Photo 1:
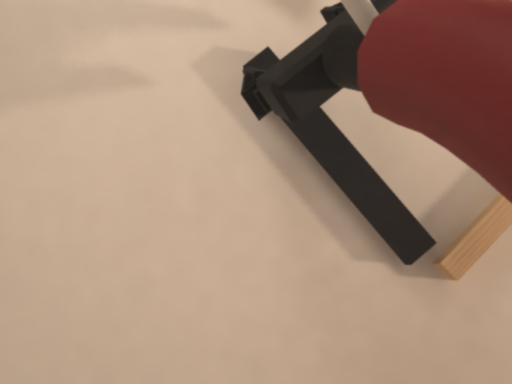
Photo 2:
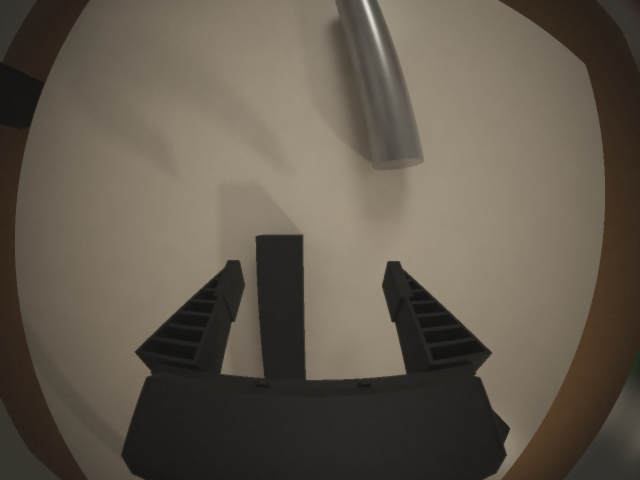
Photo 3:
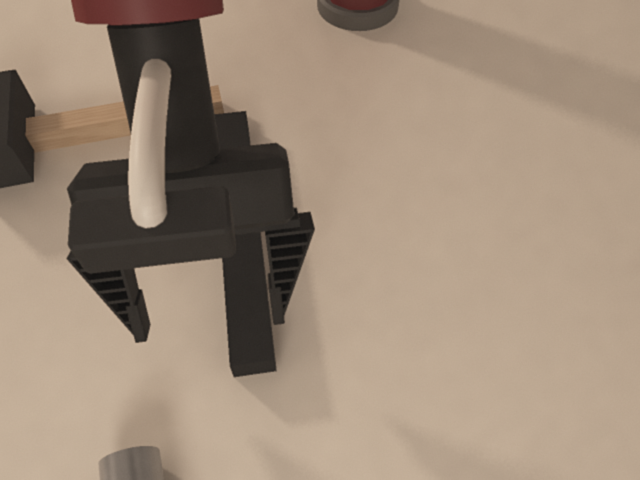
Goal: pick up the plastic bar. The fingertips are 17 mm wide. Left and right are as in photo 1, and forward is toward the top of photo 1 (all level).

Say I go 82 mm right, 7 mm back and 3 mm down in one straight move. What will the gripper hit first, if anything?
Nothing
